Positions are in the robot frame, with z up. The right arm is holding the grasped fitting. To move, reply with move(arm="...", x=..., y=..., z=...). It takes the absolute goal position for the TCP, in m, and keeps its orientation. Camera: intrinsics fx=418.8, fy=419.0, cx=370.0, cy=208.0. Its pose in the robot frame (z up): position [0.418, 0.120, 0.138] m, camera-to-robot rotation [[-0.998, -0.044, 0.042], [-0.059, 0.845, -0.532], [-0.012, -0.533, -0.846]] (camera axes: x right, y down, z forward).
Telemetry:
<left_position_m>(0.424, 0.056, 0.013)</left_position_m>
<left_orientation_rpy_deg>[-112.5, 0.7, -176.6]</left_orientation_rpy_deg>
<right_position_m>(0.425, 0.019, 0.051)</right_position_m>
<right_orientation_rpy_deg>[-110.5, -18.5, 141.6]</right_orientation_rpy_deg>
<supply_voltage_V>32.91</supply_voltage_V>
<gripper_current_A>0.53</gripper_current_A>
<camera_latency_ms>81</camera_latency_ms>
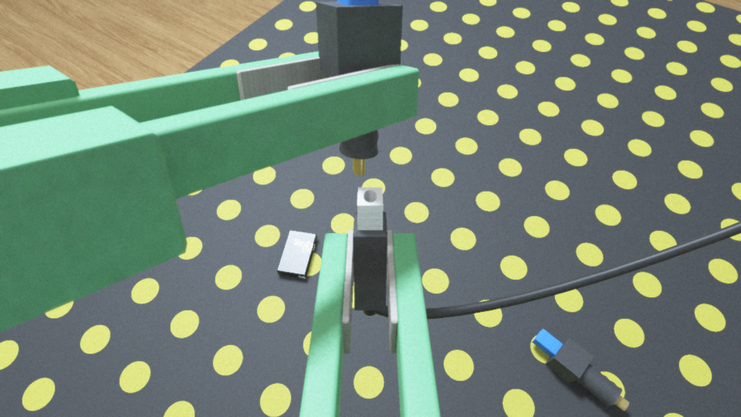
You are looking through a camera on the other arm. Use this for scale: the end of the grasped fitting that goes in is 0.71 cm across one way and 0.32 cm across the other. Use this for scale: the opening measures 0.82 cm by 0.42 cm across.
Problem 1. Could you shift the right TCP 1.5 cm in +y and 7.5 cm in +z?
move(arm="right", x=0.425, y=0.034, z=0.126)
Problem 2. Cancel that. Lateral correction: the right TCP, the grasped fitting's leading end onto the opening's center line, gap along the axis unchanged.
move(arm="right", x=0.421, y=0.029, z=0.056)
